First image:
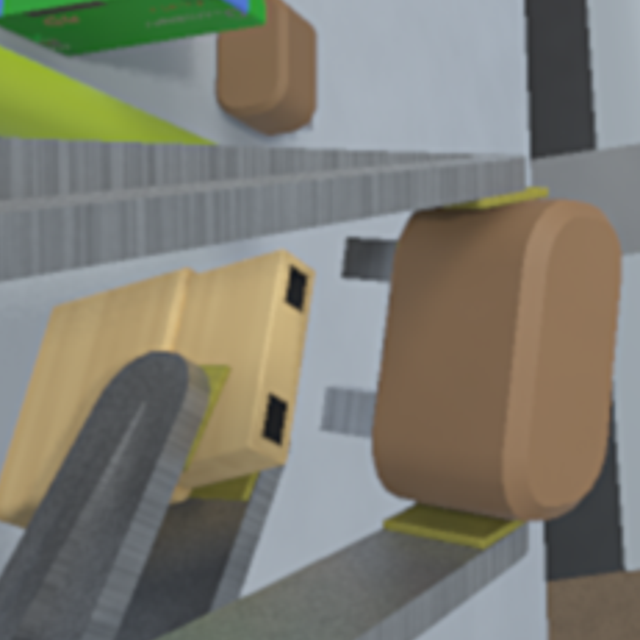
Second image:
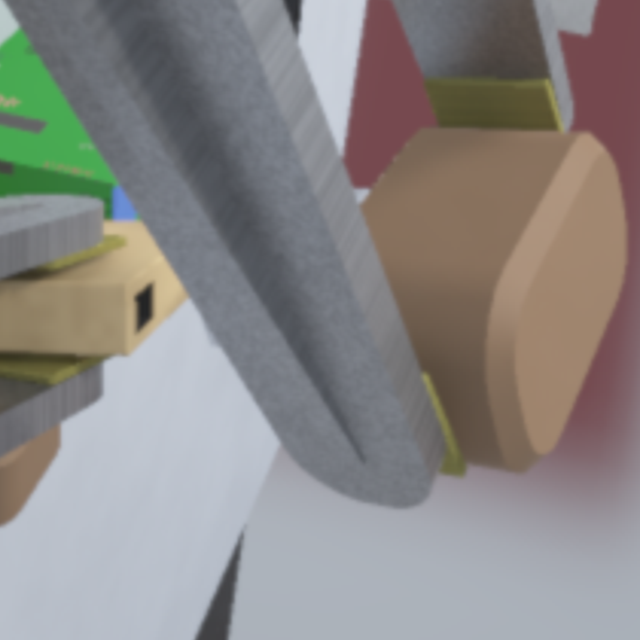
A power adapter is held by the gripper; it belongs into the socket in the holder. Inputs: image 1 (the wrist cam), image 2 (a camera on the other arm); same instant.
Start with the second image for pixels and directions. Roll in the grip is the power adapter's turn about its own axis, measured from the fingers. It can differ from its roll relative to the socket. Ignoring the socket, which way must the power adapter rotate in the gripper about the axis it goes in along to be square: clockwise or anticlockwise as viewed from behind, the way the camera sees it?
anticlockwise
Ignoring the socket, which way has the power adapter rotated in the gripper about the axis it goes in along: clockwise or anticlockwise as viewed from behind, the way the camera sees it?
clockwise
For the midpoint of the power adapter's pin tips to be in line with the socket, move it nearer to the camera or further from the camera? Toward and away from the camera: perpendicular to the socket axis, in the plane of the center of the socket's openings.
further
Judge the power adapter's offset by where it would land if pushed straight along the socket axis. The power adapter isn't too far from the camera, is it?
No, it isn't.
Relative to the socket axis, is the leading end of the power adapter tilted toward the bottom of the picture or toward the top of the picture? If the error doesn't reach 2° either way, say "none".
up
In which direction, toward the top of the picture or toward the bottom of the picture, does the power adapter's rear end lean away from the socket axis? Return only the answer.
down
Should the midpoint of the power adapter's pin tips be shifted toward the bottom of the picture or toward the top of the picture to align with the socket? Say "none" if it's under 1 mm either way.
down
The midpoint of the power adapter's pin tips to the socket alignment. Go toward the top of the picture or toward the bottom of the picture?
down
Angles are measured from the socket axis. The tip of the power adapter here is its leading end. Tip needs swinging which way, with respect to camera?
Toward the camera.
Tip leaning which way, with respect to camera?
Away from the camera.
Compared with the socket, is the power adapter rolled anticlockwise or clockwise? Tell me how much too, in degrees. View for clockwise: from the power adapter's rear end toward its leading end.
anticlockwise, 23.4°
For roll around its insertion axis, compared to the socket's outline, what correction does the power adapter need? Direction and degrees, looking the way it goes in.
Clockwise 23.4°
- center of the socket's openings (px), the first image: (286, 351)
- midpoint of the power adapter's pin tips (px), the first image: (340, 331)
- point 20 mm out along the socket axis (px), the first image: (399, 320)
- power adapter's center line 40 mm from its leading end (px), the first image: (565, 356)
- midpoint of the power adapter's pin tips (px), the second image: (261, 259)
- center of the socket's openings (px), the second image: (172, 282)
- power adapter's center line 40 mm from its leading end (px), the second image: (560, 291)
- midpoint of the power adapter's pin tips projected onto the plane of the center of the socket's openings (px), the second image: (168, 257)
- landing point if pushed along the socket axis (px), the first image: (269, 351)
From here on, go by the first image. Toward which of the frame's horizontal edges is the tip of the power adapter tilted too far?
Toward the top edge
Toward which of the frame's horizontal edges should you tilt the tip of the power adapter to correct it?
Toward the bottom edge
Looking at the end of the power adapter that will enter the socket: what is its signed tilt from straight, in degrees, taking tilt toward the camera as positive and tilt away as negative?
-12.1°
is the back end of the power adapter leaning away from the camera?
no
